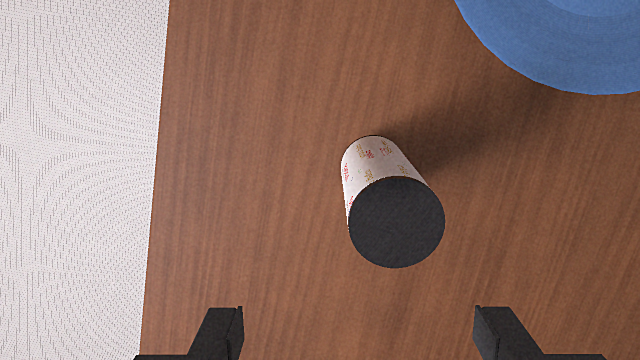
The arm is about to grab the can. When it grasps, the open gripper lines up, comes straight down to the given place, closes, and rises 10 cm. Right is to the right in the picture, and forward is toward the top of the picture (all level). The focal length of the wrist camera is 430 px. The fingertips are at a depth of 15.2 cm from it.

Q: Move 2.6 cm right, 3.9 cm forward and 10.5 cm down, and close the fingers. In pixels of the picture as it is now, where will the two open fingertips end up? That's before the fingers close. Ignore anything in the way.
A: [320, 153] and [464, 151]

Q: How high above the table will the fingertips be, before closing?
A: 11.7 cm

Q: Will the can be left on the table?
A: Yes

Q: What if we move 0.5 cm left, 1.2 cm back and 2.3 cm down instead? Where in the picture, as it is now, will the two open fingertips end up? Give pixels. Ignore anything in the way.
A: [244, 315] and [440, 314]

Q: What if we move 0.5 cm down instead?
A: [246, 314] and [468, 313]
